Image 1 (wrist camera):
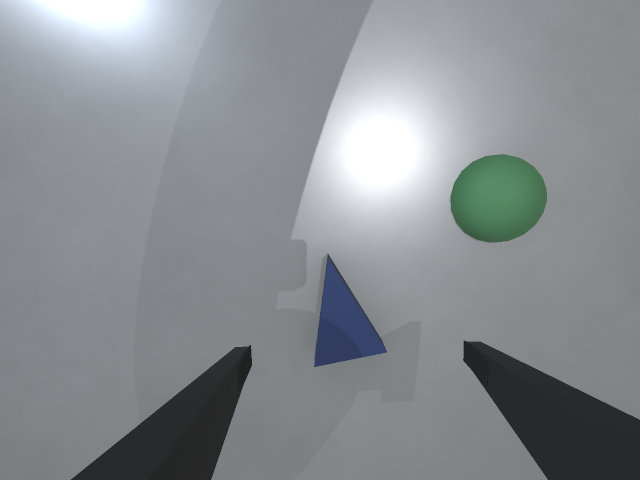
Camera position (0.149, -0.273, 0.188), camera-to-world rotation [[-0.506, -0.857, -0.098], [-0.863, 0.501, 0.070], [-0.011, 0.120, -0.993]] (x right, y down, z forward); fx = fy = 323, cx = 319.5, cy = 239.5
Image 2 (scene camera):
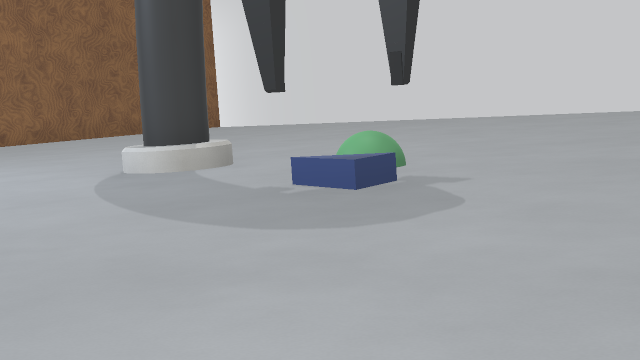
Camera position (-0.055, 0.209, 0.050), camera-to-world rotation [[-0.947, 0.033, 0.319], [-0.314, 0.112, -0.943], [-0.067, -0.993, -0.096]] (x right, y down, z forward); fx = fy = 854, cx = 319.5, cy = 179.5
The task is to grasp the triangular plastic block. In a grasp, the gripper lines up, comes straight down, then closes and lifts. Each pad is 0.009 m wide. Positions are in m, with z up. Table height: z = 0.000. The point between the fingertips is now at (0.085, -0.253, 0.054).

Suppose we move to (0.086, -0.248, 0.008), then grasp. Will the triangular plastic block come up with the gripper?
Yes

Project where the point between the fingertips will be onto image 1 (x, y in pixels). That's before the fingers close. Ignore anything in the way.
(340, 317)

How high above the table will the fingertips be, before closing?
0.008 m

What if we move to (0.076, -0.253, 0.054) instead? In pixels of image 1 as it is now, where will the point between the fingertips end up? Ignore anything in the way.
(366, 368)

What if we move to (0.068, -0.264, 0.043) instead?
(392, 359)

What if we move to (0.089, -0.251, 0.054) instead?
(347, 345)
